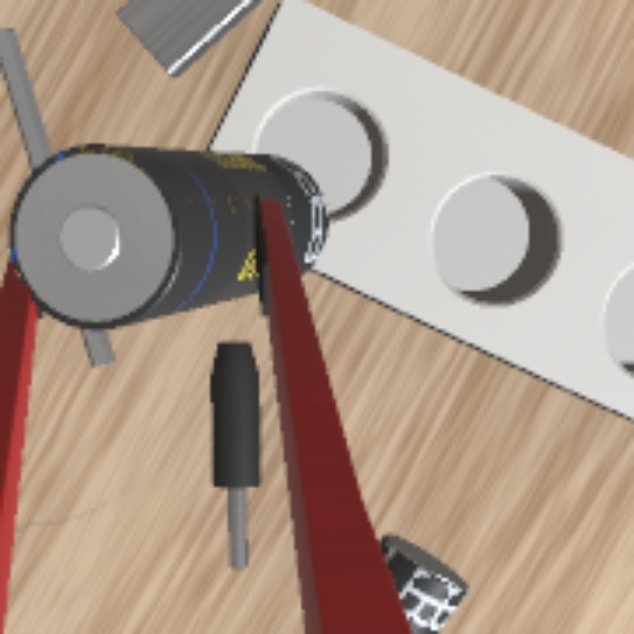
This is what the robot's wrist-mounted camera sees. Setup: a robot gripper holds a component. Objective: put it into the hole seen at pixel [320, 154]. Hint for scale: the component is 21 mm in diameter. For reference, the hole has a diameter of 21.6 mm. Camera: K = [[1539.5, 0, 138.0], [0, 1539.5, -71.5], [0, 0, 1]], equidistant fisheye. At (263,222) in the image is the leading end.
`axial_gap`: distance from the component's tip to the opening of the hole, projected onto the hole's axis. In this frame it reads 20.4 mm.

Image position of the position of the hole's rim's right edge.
(384,153)

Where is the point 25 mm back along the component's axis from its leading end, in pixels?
(214,226)

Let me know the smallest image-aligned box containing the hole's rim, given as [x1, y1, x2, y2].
[256, 91, 384, 218]

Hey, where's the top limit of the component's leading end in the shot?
(262,154)

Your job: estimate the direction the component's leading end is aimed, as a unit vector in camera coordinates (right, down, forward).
[0.35, 0.15, 0.92]

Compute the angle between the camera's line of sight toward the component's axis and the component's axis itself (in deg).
16

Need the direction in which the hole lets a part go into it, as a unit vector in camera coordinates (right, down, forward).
[0.07, 0.16, 0.98]

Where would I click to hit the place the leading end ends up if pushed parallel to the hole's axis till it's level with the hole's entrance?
(262,218)

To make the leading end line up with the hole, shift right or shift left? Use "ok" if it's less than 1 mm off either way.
right

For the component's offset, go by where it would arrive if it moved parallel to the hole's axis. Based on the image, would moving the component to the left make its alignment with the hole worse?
Yes

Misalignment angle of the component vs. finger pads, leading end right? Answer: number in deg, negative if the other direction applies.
20

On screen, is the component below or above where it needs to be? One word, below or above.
below

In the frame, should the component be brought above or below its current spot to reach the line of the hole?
Above

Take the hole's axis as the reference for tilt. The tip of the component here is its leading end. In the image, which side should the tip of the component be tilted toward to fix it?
Left

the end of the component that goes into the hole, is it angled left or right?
right
